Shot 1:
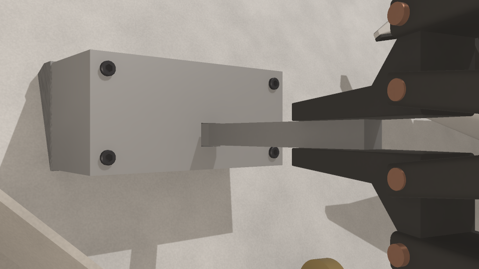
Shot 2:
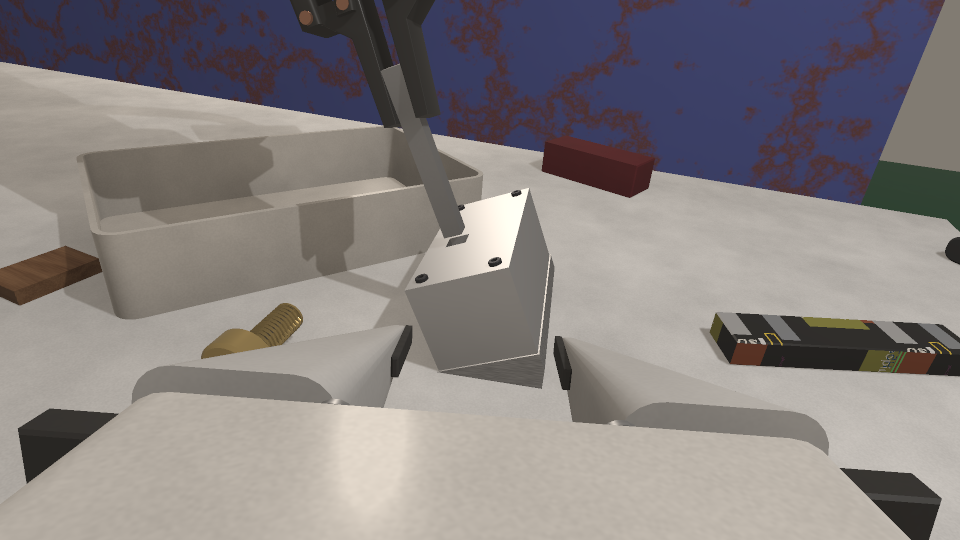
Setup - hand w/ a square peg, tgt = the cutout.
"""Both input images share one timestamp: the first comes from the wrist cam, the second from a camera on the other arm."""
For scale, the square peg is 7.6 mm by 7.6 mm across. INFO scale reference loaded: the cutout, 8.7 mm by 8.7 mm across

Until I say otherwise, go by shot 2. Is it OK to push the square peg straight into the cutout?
Yes. It's lined up and straight, so push it straight in.
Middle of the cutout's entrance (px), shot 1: (210, 134)
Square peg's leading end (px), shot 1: (217, 134)
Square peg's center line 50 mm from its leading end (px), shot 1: (322, 134)
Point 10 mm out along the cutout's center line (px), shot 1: (227, 134)
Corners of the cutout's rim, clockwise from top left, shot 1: (201, 122), (220, 123), (220, 146), (201, 146)
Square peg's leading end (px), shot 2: (454, 232)
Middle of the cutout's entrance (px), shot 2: (457, 240)
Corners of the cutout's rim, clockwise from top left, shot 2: (449, 238), (469, 233), (465, 242), (445, 247)
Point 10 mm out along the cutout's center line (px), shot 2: (449, 218)
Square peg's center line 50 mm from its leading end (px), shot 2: (410, 112)
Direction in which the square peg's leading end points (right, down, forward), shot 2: [0.31, 0.87, 0.39]
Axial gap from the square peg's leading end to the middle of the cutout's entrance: 3.6 mm
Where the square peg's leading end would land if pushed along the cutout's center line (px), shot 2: (457, 240)
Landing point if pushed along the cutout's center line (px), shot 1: (211, 134)
